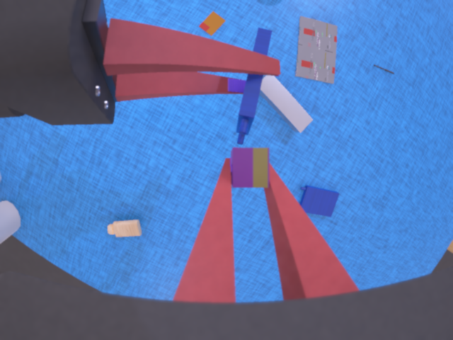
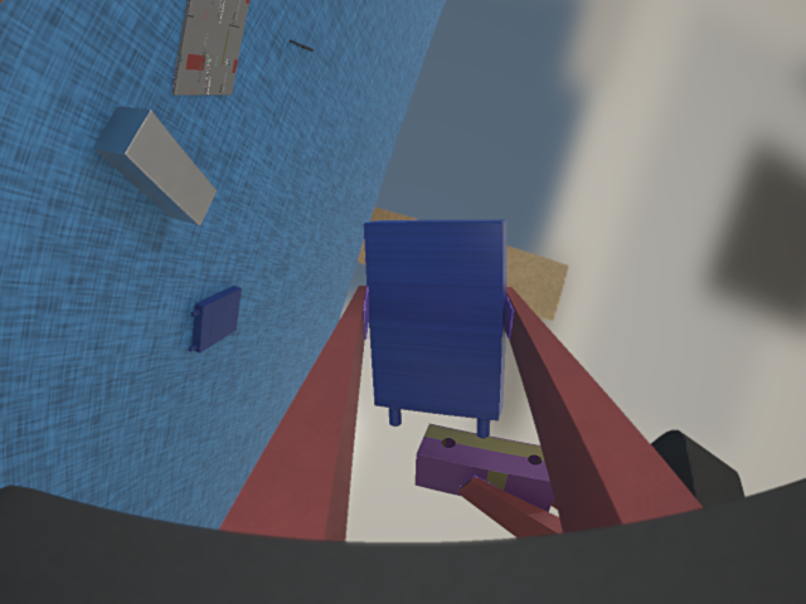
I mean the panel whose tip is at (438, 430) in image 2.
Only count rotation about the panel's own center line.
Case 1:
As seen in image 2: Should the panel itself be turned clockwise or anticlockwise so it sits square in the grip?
anticlockwise
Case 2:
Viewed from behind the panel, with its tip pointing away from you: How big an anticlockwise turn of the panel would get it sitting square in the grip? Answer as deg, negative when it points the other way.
20.3
